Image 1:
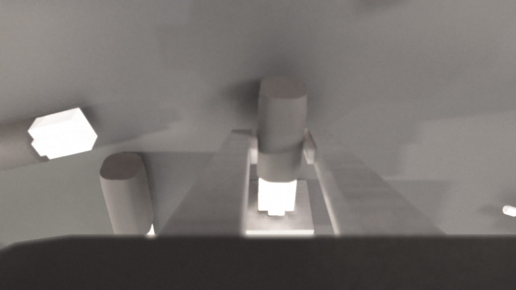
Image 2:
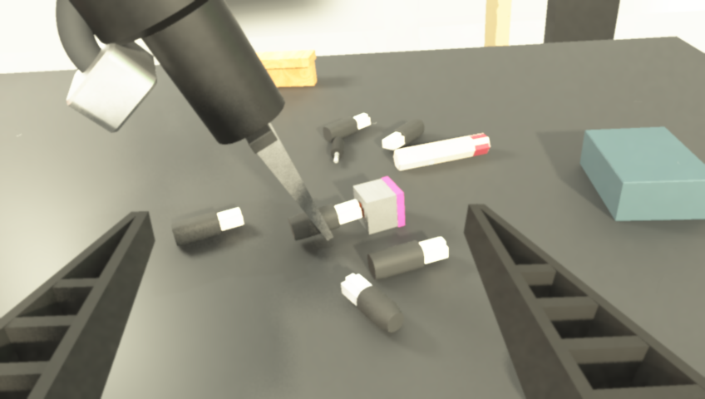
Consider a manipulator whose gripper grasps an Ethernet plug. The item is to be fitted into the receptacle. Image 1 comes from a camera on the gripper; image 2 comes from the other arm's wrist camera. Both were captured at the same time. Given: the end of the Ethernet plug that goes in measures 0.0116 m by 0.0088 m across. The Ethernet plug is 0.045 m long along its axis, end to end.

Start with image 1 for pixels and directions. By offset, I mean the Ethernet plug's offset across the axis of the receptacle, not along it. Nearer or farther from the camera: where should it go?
farther
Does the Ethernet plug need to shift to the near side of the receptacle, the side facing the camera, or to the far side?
far
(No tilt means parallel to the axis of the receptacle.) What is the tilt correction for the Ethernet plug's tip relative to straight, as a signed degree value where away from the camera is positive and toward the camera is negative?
+4°
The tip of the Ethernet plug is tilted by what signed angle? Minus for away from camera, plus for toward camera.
+4°
